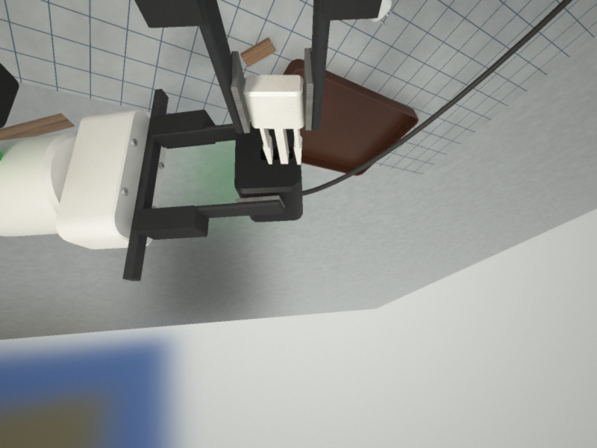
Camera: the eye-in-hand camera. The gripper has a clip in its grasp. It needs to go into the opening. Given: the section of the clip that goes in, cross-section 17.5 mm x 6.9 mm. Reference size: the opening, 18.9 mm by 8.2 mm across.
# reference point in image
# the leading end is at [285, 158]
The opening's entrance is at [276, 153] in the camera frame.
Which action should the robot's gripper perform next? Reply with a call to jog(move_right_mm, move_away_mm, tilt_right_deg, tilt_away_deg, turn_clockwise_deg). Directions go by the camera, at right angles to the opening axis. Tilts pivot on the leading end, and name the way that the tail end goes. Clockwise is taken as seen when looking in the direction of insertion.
jog(-4.0, 18.2, 1, -4, -6)
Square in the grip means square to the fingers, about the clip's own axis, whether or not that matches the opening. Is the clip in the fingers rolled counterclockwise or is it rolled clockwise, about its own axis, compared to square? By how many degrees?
Clockwise, 6°
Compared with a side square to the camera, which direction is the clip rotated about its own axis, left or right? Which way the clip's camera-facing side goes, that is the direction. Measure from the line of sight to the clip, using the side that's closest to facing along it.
Left
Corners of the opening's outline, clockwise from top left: [260, 148], [292, 146], [293, 158], [260, 160]
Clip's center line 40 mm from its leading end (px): [274, 97]
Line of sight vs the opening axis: 32°
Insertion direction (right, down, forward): [0.03, 0.33, 0.95]
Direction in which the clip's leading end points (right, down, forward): [0.06, 0.38, 0.92]
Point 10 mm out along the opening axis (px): [275, 143]
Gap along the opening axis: 23.4 mm
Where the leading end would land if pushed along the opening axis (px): [287, 180]
